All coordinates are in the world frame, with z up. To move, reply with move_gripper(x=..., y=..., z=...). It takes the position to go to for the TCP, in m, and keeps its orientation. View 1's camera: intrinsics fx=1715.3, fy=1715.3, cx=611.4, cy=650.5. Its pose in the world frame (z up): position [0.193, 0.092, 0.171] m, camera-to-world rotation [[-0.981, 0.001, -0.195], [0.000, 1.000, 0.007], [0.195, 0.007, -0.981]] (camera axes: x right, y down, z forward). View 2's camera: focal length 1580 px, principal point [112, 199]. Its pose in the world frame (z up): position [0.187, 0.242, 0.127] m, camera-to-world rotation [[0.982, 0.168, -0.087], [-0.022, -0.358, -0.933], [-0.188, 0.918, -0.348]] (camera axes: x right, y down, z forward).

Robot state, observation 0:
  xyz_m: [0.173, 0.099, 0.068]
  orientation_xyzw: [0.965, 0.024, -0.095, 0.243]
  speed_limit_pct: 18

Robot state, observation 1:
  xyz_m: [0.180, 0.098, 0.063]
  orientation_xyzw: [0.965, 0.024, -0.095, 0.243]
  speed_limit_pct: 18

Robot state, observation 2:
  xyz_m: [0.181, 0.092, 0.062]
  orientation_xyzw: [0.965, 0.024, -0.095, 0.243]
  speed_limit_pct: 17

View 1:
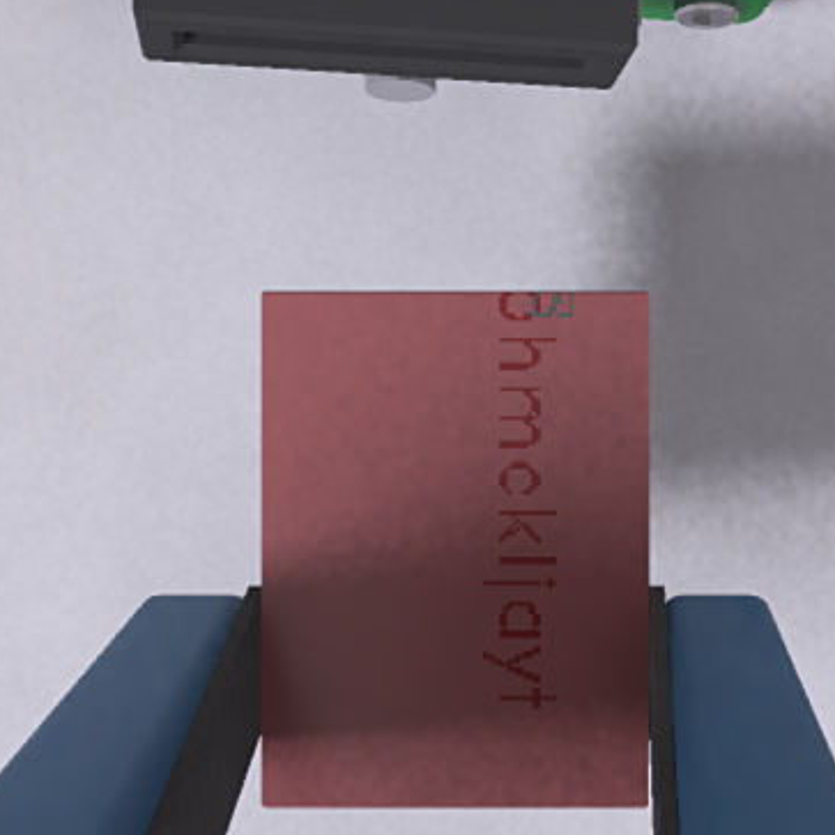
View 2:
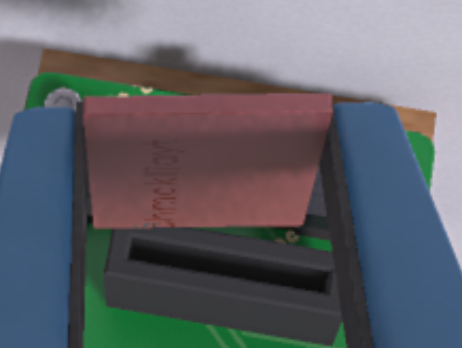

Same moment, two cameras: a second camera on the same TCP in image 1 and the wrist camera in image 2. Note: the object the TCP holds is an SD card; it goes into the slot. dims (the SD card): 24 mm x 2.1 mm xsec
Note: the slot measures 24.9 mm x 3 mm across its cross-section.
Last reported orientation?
[0.965, 0.024, -0.095, 0.243]
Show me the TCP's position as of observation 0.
[0.173, 0.099, 0.068]
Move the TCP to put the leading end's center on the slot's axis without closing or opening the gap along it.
move_gripper(x=0.185, y=0.092, z=0.062)
